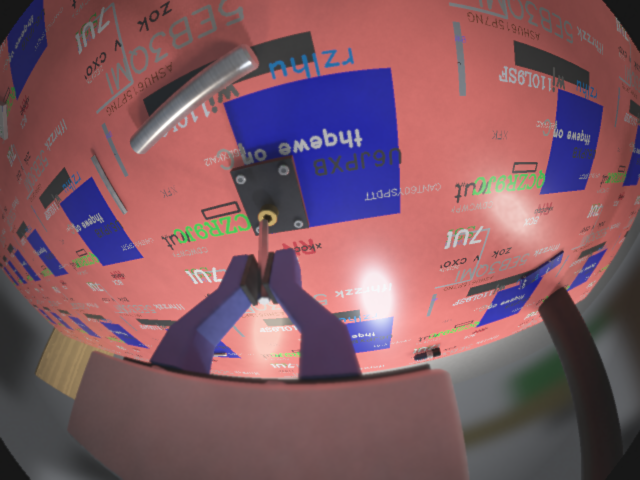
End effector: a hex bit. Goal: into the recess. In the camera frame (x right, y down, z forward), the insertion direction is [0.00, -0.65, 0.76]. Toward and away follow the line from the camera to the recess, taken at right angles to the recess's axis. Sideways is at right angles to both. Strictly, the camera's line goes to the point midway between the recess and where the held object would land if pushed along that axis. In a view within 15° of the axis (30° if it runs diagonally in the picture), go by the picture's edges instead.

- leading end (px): [263, 222]
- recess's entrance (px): [267, 218]
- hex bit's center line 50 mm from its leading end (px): [263, 293]
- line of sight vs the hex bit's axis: 33°
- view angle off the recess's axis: 36°
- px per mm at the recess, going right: 1.7
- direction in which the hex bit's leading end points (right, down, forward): [-0.18, -0.61, 0.77]
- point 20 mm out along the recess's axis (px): [260, 240]
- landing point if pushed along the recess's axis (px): [266, 215]
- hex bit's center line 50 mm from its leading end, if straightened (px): [242, 297]
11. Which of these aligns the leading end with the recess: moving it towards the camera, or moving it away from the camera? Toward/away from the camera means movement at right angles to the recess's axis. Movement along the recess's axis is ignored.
away
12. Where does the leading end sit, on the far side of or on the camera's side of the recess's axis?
camera's side
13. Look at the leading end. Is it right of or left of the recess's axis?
left
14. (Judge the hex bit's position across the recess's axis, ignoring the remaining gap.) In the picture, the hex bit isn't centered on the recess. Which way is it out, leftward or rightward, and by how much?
Leftward, 1.1 mm
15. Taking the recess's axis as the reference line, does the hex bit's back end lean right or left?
right
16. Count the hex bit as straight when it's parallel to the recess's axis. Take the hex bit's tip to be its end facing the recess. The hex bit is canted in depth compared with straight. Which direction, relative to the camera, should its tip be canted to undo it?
Toward the camera
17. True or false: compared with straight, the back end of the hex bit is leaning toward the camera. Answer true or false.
true
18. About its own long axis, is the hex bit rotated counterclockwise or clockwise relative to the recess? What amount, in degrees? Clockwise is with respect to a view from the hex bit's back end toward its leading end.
Unclear from this view: somewhere between 29° clockwise and 5° counterclockwise. A closer look or another angle would help.
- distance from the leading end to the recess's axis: 2.0 mm
